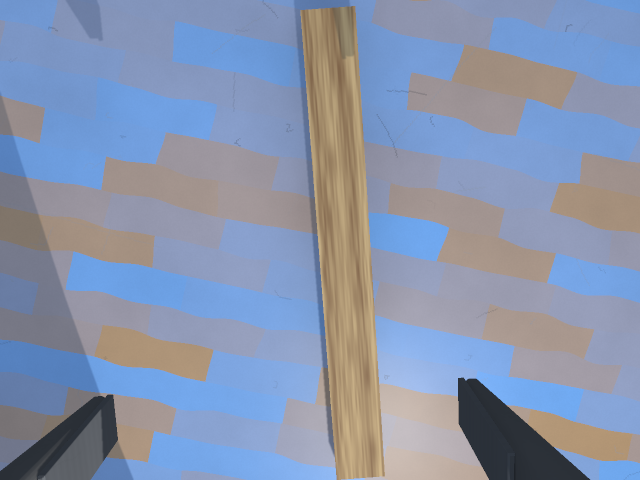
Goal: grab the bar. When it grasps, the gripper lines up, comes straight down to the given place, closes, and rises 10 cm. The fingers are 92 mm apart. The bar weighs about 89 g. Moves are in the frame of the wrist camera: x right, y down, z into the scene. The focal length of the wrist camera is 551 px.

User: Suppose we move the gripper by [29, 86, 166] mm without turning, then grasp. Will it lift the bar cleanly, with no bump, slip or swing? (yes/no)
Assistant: yes

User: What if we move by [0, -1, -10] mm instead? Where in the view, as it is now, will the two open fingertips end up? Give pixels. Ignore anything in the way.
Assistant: [101, 425] and [467, 408]

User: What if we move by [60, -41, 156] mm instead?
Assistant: [330, 252] and [496, 244]
